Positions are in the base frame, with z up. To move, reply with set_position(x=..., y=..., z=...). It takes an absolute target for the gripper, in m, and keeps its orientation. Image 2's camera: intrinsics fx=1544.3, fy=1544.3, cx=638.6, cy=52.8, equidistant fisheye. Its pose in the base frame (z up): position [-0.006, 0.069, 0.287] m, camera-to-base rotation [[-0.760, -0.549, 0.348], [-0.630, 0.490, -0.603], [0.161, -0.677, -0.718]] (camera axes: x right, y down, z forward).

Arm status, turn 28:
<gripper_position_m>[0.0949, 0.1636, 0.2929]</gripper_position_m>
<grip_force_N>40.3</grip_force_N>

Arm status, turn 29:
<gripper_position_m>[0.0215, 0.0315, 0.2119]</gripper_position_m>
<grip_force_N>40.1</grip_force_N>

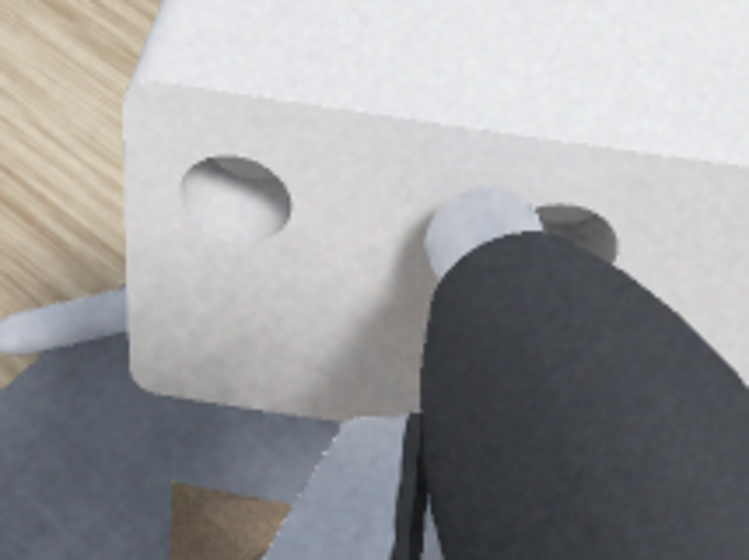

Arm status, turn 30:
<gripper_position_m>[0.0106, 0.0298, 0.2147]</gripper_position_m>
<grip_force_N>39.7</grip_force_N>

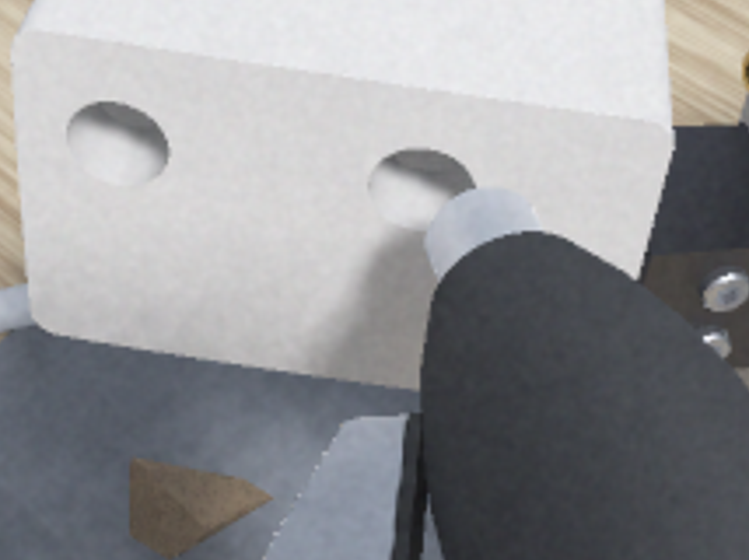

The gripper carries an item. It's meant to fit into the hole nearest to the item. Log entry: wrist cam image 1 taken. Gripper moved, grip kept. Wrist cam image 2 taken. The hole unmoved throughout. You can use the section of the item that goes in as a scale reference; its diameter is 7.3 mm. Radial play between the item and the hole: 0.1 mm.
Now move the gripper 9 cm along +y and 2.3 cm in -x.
set_position(x=-0.0124, y=0.1198, z=0.2147)
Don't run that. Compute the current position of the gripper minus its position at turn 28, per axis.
[-0.0843, -0.1338, -0.0782]
